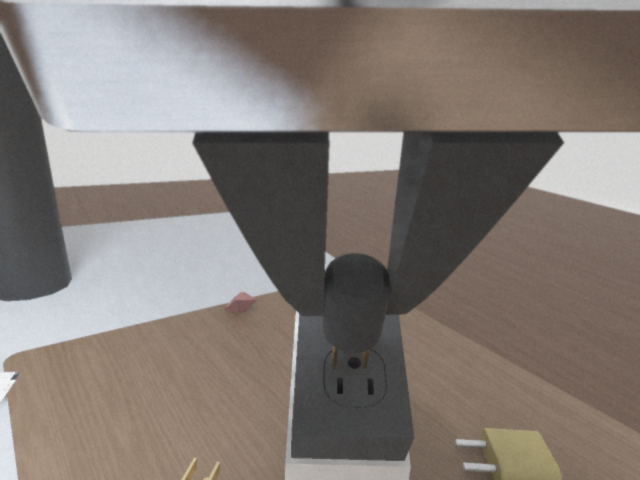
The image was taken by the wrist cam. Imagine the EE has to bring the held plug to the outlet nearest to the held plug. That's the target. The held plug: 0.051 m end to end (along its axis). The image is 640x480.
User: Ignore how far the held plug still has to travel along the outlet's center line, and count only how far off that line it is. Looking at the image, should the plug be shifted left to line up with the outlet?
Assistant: No
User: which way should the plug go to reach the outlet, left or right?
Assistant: right
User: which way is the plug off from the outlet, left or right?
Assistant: left
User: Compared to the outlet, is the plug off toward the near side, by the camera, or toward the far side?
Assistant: Toward the far side, 9.0 mm.
